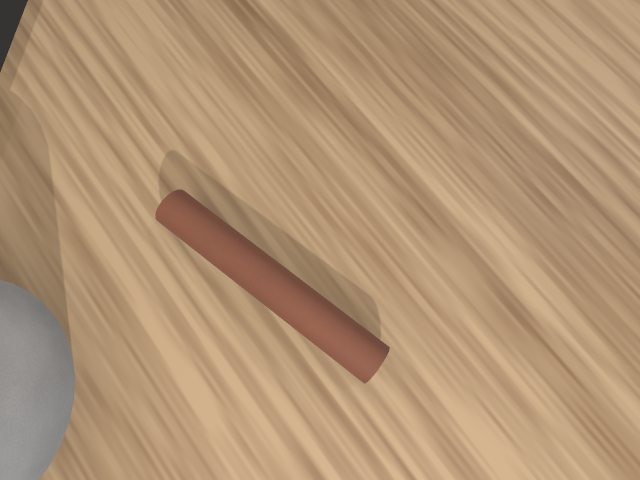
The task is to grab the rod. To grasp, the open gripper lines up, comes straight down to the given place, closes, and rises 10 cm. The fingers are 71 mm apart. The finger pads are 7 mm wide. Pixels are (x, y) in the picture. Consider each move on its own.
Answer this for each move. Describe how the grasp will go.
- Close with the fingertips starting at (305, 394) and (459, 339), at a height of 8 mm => It slips out as the fingers close.
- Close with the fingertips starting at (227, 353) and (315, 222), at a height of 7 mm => It's held firmly, and lifts cleanly.
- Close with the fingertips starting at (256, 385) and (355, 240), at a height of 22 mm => The fingers miss it, and close on air.
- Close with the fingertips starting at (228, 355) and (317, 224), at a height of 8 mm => It's held firmly, and lifts cleanly.
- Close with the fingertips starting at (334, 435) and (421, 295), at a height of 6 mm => It's held firmly, and lifts cleanly.
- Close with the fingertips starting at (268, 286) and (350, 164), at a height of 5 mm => A finger hits the rod on the way in.
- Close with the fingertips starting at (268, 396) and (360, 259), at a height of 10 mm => It's held firmly, and lifts cleanly.
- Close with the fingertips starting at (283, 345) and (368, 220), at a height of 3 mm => It's held firmly, and lifts cleanly.
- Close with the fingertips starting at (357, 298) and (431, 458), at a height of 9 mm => A finger catches its edge, and pushes it aside.
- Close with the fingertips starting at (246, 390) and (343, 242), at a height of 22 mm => The fingers miss it, and close on air.
